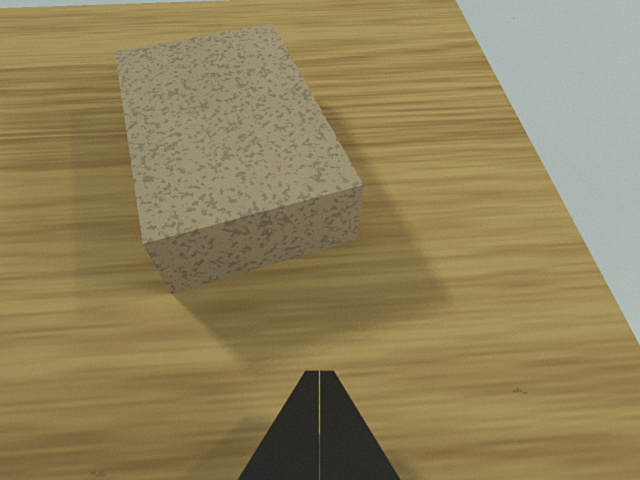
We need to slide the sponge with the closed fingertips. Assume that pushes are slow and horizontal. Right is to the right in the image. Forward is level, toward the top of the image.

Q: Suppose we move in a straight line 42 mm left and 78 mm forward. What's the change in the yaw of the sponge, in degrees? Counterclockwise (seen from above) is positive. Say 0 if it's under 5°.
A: -13

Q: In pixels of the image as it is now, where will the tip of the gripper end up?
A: (206, 187)
